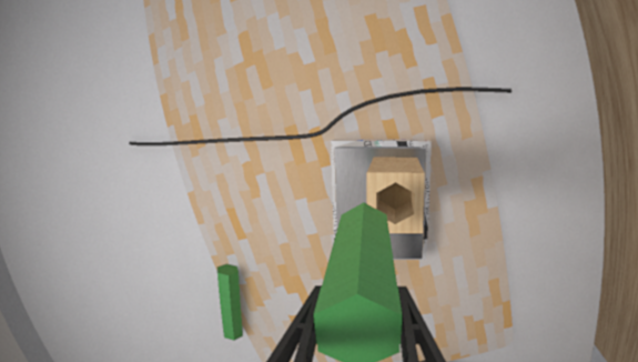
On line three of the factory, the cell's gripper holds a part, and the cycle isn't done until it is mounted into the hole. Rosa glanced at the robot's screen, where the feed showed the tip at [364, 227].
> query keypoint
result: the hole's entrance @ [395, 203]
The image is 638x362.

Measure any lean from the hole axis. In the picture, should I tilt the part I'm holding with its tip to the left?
No
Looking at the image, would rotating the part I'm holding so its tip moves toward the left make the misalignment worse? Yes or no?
Yes
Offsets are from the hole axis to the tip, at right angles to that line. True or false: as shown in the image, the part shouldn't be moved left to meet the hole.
True
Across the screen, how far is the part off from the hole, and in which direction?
17.3 mm to the left
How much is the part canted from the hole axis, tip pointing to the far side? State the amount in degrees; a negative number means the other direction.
1
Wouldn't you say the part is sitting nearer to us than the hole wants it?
No
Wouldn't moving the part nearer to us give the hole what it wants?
Yes
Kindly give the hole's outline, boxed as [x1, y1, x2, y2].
[376, 183, 414, 223]
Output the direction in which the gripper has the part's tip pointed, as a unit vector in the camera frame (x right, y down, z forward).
[0.00, -0.21, 0.98]
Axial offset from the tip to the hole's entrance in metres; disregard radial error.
Unclear from this far: about 0.0250 to 0.0490 m. A closer look would settle it.
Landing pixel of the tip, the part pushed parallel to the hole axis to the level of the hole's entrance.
[369, 205]
